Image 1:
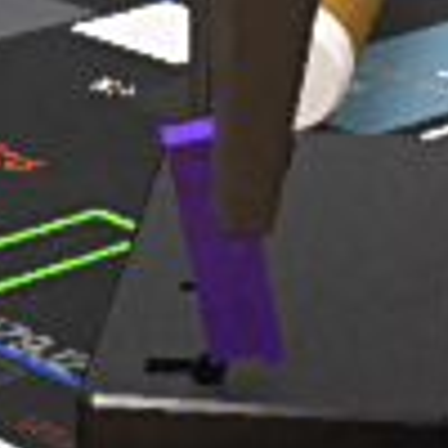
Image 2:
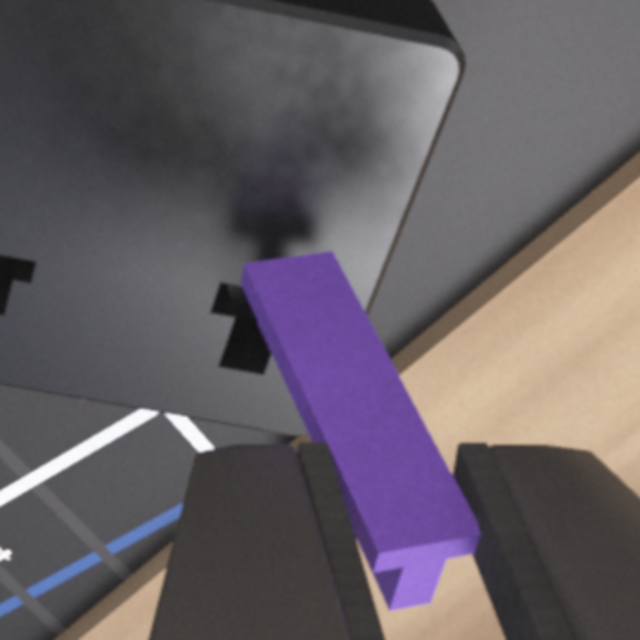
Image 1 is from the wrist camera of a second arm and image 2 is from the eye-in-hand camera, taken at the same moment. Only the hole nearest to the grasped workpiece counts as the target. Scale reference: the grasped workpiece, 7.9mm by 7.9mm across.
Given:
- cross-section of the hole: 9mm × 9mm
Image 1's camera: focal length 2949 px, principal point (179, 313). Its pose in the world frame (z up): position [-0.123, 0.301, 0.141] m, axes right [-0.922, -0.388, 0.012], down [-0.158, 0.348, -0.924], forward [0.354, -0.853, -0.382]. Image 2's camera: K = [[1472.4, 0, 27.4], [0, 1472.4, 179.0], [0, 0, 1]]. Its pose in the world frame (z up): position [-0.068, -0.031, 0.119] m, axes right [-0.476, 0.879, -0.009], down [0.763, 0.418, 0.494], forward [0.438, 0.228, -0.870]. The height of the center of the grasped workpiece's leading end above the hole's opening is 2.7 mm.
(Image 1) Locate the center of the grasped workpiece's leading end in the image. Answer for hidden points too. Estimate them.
(244, 348)
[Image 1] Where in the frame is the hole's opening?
(185, 367)
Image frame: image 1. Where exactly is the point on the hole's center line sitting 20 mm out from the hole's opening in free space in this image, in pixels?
(188, 197)
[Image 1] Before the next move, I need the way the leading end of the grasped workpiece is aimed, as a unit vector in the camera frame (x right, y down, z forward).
[0.17, 0.79, 0.59]
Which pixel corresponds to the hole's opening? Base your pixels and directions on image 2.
(254, 331)
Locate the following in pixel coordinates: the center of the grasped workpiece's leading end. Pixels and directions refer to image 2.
(282, 290)
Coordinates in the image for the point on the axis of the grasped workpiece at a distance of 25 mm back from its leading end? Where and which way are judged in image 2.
(396, 527)
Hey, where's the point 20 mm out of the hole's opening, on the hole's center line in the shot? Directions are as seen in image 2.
(286, 480)
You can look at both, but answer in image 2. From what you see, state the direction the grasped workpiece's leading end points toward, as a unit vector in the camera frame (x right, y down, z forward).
[-0.21, -0.65, 0.73]
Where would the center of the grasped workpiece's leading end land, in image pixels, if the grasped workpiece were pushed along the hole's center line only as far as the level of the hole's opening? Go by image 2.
(277, 273)
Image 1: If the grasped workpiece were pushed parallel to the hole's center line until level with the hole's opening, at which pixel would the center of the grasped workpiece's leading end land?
(244, 370)
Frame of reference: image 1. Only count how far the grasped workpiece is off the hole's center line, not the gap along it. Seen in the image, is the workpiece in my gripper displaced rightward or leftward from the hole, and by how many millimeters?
Rightward, 6 mm
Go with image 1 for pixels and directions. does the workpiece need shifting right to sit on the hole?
no
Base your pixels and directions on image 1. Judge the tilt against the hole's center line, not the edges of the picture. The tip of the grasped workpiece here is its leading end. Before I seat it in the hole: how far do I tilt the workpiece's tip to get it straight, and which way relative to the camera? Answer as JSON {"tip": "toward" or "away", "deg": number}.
{"tip": "toward", "deg": 14}
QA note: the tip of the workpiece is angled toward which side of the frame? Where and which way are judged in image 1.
Right
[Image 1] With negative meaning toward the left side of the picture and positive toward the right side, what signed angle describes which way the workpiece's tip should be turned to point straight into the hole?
-10°
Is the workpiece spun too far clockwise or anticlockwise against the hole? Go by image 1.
anticlockwise
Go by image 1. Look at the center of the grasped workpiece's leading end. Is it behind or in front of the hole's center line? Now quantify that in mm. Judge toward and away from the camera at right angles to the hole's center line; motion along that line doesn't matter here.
in front, 1 mm
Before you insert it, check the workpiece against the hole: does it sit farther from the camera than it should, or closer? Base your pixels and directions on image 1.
Closer
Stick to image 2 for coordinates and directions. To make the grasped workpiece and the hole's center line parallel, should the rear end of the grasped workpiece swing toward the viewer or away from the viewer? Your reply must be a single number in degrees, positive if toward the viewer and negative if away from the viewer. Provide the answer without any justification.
15
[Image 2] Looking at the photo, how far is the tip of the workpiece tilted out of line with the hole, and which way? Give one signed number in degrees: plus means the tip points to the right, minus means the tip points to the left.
-9°
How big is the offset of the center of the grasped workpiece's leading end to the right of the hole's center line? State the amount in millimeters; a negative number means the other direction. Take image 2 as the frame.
3
